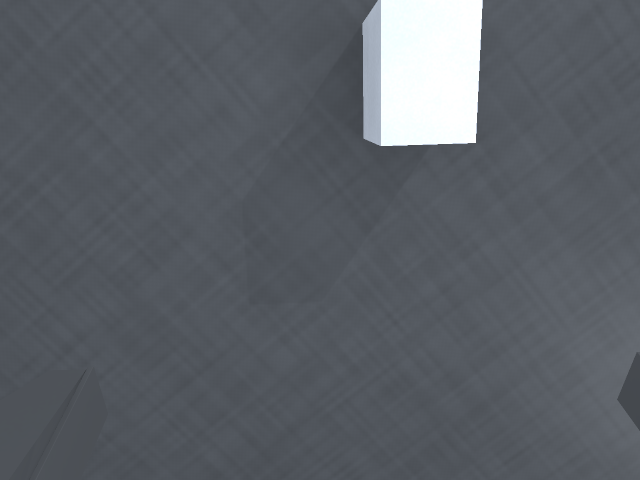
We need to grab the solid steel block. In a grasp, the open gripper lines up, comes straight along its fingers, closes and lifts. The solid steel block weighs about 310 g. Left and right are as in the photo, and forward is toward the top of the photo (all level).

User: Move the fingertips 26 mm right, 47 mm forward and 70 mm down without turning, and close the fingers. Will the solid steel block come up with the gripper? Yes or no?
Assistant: Yes

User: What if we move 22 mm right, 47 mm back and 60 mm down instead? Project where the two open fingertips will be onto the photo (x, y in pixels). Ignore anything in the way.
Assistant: (267, 419) and (547, 411)

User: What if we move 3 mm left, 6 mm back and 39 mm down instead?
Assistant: (156, 325) and (510, 316)

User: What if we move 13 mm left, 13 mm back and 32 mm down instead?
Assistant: (104, 364) and (475, 355)

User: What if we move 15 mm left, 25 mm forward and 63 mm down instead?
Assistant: (124, 183) and (441, 178)
